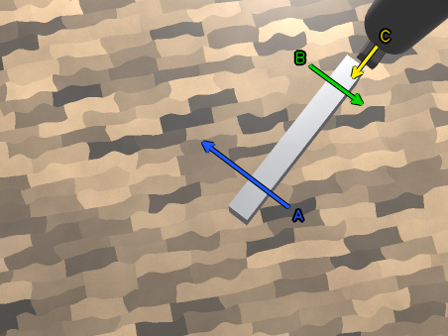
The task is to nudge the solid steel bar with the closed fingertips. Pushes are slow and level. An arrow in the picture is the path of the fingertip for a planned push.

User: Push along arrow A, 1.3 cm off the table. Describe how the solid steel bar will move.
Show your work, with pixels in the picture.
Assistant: The push goes from [288, 206] to [203, 142].
In the picture, it goes mostly left.
The center of mass is at [295, 142].
The push's line passes below the center of mass.
Pushing left, below the center of mass, turns it clockwise.
Answer: It slides, and turns clockwise by about 45° (seen from above).
